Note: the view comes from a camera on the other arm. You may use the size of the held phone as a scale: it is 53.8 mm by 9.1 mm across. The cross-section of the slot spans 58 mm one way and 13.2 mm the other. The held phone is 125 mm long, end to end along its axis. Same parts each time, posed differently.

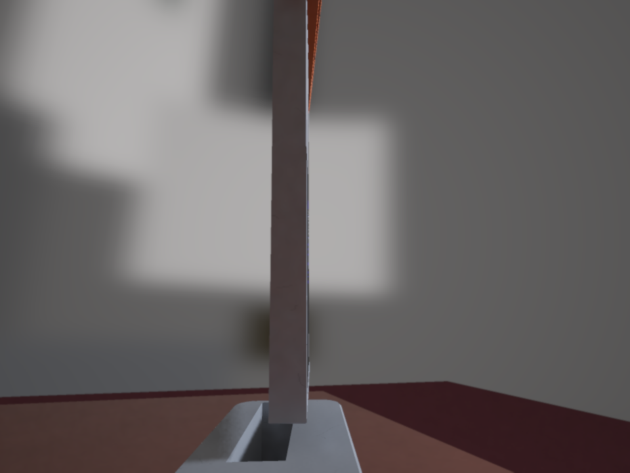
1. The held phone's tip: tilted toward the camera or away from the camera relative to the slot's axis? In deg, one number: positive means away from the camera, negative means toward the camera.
4
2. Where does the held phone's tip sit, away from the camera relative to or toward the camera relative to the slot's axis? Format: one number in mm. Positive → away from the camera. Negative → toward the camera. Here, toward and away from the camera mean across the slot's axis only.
1.8
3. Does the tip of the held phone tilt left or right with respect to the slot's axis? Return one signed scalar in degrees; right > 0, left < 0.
0
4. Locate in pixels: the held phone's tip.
(293, 392)
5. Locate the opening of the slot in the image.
(270, 424)
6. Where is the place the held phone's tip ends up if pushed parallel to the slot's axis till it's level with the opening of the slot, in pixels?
(293, 421)
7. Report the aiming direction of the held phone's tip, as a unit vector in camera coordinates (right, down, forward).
[0.00, 0.99, -0.14]
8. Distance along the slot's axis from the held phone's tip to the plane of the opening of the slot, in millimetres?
8.3 mm

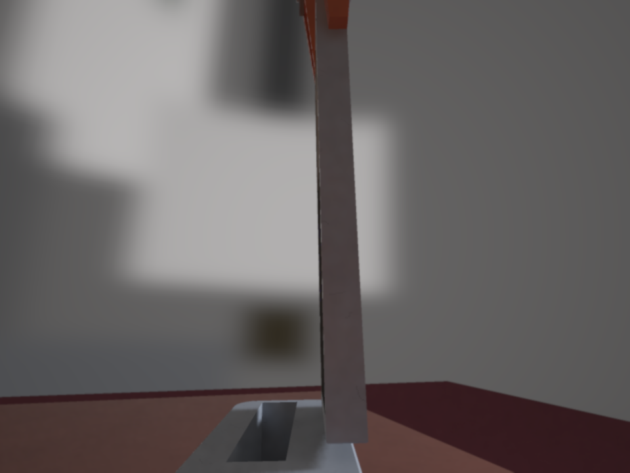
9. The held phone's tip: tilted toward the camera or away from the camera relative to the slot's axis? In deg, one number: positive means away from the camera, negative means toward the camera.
-3
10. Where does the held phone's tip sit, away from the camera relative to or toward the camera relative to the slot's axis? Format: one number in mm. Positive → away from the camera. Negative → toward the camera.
-6.1
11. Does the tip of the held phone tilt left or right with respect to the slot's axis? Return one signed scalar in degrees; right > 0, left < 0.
0
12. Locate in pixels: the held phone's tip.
(339, 418)
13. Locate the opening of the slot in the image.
(270, 424)
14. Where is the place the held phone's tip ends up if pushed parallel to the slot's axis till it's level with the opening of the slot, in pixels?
(339, 428)
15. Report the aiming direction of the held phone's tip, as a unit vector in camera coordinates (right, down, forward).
[0.02, 0.96, -0.27]
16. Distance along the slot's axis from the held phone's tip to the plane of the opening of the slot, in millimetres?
2.6 mm

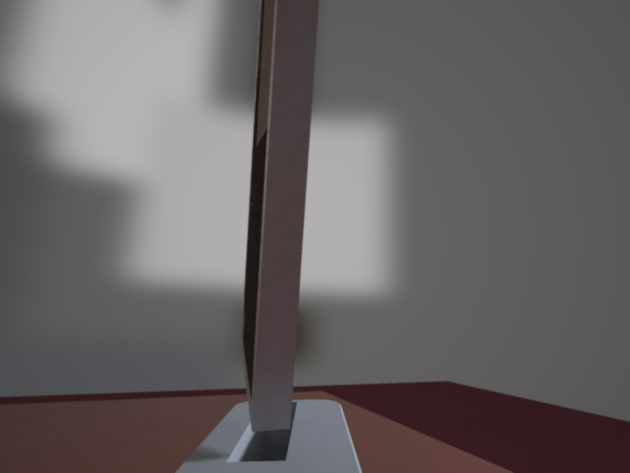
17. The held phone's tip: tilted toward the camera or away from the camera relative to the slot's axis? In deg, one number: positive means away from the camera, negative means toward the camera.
17
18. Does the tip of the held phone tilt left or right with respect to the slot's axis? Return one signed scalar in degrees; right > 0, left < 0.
-3
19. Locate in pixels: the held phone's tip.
(260, 378)
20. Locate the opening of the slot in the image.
(270, 424)
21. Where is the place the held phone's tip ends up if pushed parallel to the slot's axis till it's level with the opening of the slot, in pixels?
(259, 424)
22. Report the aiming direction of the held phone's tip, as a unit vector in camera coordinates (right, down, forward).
[-0.07, 1.00, 0.07]
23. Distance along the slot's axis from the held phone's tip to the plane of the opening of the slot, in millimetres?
13.0 mm

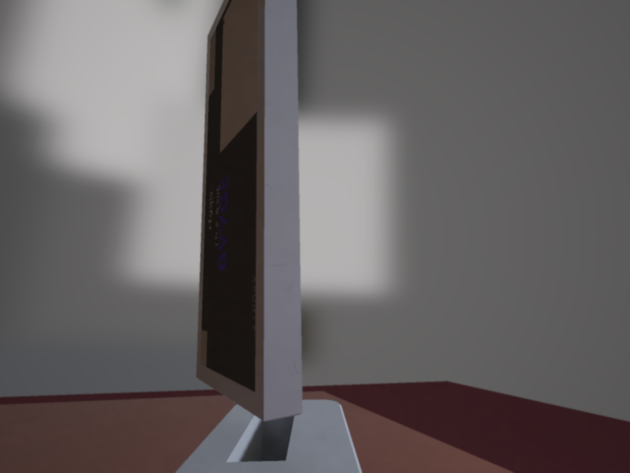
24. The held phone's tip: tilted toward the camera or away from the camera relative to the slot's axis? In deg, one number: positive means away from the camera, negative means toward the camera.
3
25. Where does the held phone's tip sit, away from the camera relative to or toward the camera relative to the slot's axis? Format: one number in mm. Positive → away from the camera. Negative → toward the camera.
-11.4
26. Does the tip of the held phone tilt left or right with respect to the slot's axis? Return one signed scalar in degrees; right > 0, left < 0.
1
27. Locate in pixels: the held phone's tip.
(238, 392)
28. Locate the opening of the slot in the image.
(270, 424)
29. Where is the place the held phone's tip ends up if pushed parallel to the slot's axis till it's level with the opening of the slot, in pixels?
(237, 438)
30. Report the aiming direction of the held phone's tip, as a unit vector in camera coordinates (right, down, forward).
[0.02, 0.99, -0.17]
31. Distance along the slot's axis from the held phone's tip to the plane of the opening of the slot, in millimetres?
11.3 mm

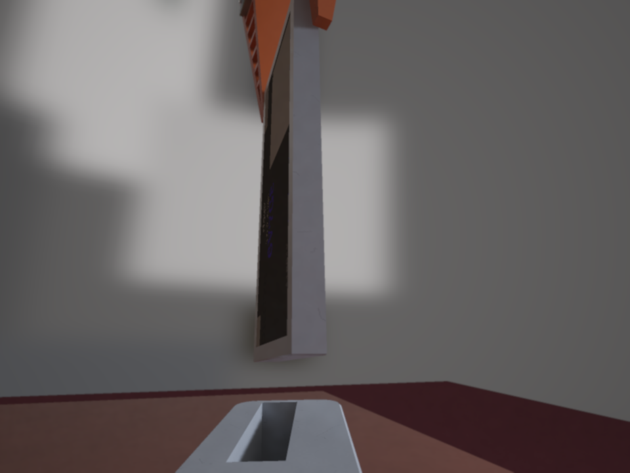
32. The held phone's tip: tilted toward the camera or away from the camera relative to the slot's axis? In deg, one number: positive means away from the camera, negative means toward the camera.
-8
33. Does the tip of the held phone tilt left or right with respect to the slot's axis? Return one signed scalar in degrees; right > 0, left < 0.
-1
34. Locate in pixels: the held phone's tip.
(282, 359)
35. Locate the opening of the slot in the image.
(270, 424)
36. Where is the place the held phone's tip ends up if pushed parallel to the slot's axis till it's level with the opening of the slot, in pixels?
(282, 423)
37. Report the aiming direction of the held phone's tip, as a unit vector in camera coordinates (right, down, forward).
[0.02, 0.94, -0.35]
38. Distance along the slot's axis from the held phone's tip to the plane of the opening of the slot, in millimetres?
18.3 mm

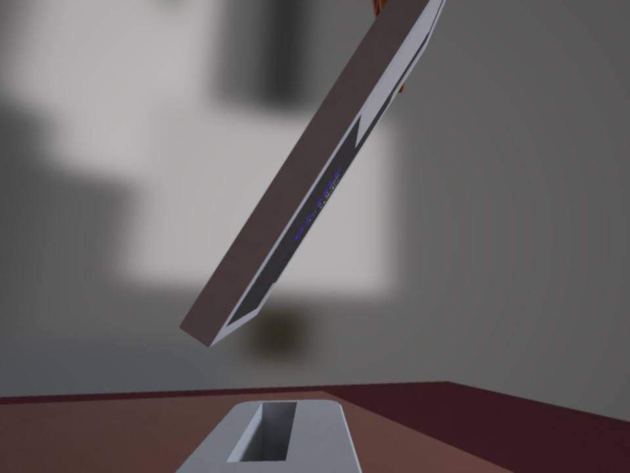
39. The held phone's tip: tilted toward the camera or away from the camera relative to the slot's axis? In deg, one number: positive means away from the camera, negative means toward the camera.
17
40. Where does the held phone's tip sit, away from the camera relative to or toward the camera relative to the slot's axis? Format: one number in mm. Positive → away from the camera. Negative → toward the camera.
2.5
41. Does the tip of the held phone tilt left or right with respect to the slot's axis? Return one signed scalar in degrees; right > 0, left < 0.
-31
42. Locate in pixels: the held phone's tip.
(226, 320)
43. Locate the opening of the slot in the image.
(270, 424)
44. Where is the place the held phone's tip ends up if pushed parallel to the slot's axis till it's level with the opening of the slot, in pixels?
(222, 425)
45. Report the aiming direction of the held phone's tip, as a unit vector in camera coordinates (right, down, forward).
[-0.53, 0.84, -0.03]
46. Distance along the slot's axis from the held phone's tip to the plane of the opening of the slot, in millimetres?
30.5 mm

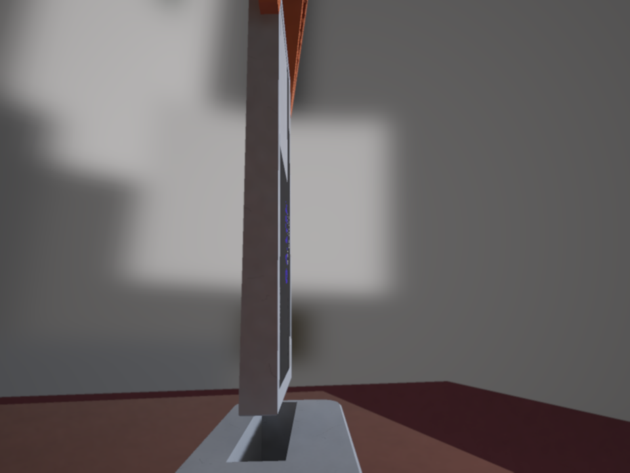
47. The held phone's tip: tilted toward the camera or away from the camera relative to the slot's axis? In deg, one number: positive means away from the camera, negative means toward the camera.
0
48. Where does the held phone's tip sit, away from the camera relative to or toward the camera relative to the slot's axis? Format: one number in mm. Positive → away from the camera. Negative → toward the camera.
0.0
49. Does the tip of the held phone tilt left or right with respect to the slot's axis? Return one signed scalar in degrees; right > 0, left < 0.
0
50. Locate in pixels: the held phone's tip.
(271, 392)
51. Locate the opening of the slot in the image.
(270, 424)
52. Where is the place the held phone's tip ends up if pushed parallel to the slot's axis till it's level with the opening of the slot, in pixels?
(270, 424)
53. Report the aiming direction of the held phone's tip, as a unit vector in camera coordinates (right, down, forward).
[0.02, 0.98, -0.22]
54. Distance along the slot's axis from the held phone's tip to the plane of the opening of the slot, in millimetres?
8.7 mm
